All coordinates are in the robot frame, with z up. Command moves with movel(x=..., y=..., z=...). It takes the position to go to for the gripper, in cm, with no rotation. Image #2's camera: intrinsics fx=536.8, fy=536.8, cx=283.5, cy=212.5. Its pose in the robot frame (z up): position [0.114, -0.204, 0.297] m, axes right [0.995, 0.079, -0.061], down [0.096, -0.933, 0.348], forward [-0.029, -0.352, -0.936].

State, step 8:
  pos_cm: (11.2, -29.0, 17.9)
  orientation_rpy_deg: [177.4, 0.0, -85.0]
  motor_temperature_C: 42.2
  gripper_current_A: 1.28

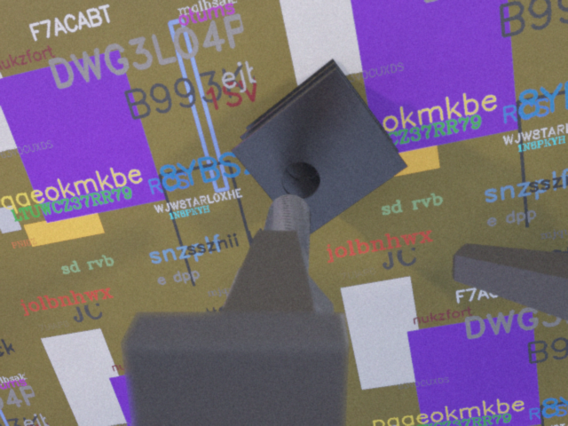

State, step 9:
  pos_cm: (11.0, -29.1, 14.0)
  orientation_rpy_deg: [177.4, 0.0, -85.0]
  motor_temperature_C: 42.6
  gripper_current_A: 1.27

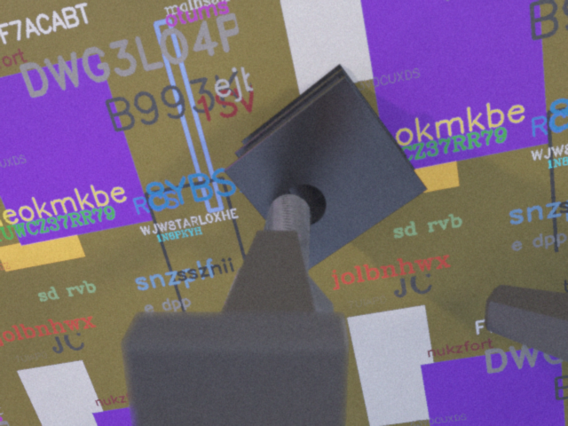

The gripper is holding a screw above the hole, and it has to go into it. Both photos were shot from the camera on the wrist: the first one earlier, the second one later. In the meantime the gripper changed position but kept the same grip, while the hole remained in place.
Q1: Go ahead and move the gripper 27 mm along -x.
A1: movel(x=8.3, y=-29.1, z=14.0)
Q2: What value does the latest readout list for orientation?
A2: [177.4, 0.0, -85.0]
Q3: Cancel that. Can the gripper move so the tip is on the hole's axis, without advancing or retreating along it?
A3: movel(x=11.6, y=-28.7, z=14.0)
